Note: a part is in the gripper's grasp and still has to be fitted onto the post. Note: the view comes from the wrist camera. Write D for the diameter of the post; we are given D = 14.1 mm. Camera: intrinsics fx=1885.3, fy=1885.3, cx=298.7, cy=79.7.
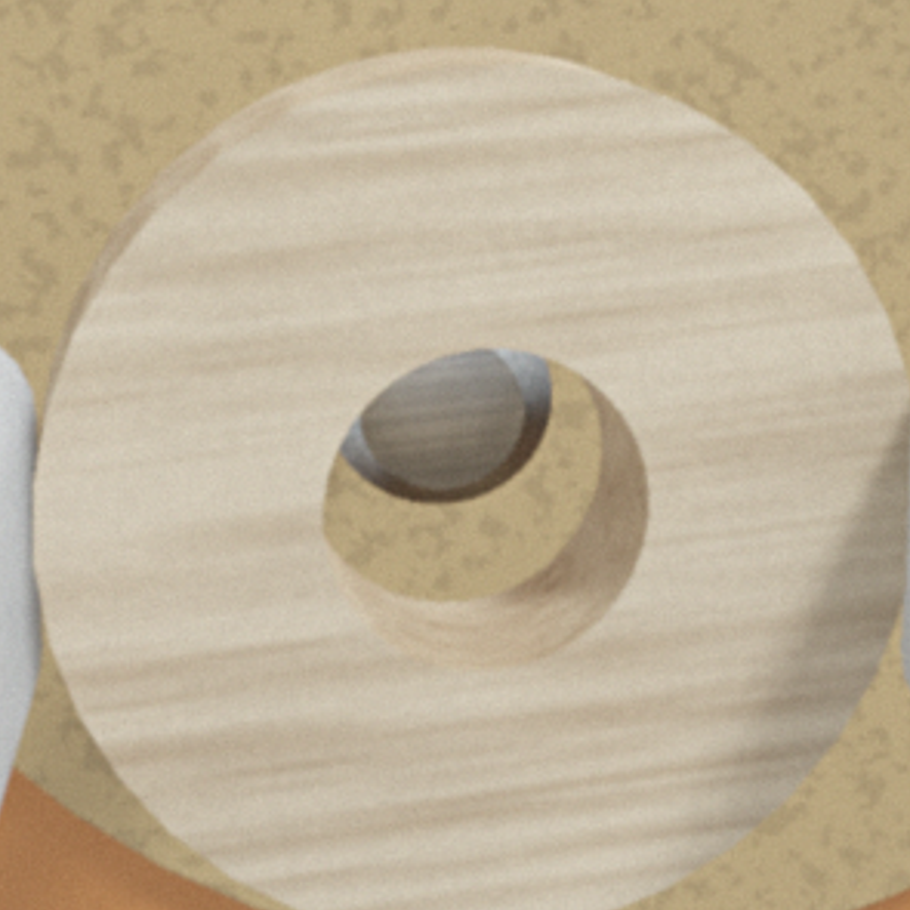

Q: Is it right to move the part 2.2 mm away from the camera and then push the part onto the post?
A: No. Swing the part's tail end 7.3° left and 4.9° away from the camera, pivoting on its leading end. Then make that move, and guide it straight on.
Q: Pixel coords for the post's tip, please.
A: (441,411)
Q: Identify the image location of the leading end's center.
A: (453,456)
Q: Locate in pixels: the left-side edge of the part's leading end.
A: (48,546)
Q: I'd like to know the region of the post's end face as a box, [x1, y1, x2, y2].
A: [358, 332, 523, 488]
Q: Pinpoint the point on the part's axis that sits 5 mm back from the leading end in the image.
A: (471,484)
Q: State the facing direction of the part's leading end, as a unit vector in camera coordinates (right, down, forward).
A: [-0.11, -0.10, 0.99]
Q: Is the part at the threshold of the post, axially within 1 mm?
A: no
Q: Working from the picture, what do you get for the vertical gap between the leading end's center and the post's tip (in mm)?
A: 11.8 mm
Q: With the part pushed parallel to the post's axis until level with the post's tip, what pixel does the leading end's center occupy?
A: (438,377)
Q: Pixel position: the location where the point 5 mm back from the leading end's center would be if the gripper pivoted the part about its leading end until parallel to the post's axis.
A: (460,494)
